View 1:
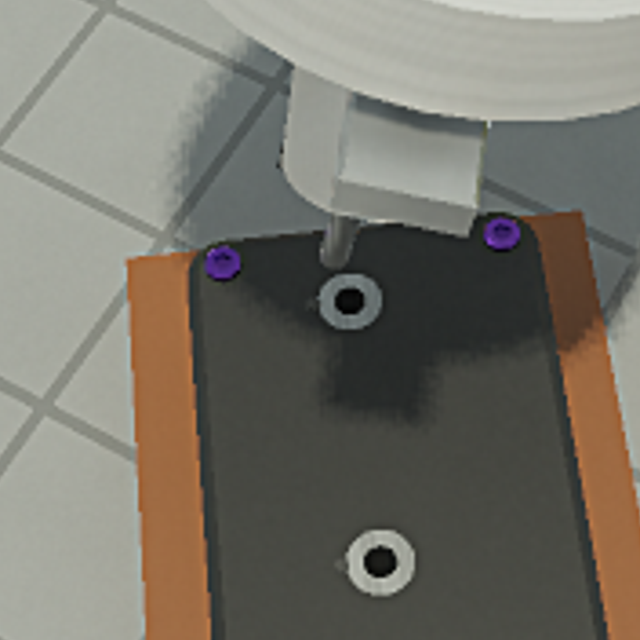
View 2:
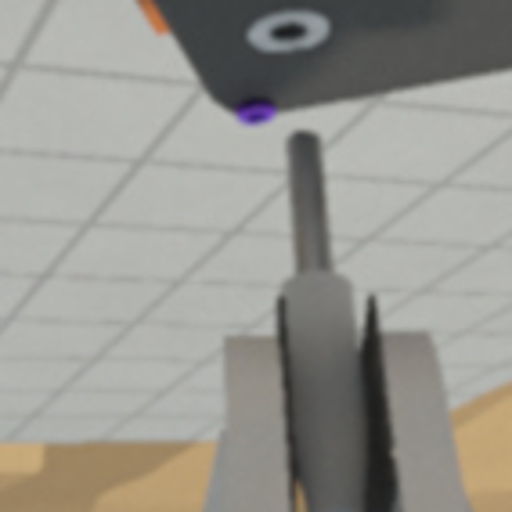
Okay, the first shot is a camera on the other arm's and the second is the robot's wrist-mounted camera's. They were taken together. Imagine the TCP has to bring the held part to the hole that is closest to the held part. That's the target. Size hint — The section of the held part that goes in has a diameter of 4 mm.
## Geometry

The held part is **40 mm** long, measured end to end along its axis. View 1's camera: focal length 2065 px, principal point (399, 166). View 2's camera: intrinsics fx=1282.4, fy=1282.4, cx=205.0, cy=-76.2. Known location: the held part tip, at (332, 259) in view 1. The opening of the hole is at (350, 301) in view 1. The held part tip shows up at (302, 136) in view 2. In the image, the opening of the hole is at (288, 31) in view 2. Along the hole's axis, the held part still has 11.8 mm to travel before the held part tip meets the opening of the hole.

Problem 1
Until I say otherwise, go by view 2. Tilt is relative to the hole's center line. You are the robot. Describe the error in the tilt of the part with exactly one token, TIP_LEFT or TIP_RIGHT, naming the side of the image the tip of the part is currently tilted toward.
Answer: TIP_RIGHT
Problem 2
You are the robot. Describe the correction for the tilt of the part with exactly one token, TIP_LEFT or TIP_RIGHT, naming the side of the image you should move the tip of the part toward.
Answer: TIP_LEFT
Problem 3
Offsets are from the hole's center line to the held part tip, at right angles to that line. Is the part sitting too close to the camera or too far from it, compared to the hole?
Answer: Too far
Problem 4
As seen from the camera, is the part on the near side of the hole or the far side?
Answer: far
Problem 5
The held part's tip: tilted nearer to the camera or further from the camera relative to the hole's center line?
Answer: further
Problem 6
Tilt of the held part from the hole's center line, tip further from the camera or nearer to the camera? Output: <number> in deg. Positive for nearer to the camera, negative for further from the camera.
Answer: -11
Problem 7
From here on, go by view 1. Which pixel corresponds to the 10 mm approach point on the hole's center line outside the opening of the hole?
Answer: (348, 265)
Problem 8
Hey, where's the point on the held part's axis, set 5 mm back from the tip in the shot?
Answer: (338, 239)
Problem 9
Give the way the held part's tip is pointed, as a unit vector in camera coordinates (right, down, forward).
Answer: [-0.19, 0.56, 0.81]
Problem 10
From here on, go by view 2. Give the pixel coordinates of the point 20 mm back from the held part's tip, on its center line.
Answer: (317, 308)
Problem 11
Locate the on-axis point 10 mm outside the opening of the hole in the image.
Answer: (300, 113)
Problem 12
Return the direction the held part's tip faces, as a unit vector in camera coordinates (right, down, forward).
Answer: [-0.02, -0.72, 0.70]
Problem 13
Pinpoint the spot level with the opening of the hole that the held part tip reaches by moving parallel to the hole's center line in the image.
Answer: (289, 40)
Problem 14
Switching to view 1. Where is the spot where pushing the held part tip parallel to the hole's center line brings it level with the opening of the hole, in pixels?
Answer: (335, 301)
